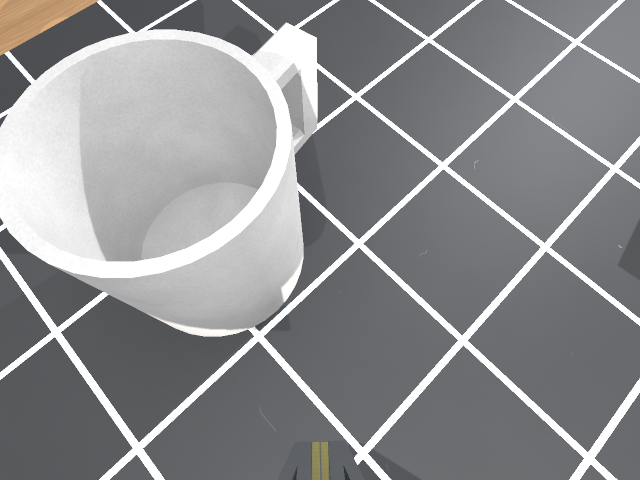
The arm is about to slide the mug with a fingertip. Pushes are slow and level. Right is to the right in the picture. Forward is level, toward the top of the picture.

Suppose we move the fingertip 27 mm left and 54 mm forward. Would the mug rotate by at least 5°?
No

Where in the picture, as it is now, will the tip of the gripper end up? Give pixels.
[235, 257]

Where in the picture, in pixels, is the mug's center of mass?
[210, 204]

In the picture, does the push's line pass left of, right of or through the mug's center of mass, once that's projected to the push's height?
Through it
